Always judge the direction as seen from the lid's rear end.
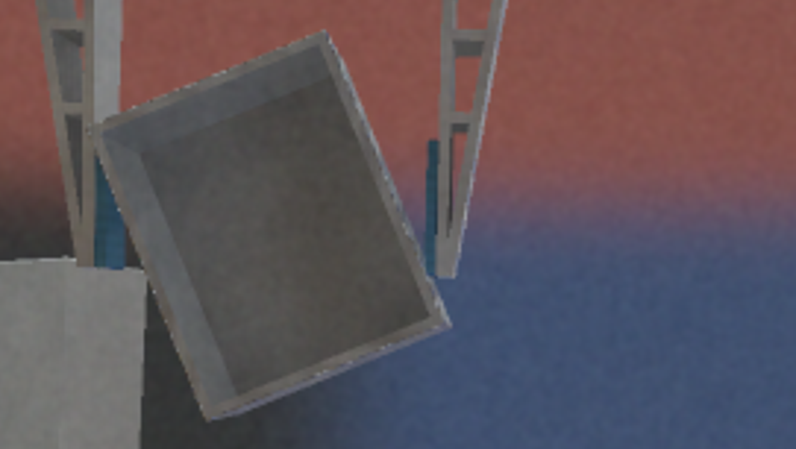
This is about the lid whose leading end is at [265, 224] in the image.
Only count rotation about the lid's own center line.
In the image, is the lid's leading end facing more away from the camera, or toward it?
Toward

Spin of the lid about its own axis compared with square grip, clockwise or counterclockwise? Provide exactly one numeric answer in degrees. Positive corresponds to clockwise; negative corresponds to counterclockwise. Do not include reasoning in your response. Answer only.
23.7
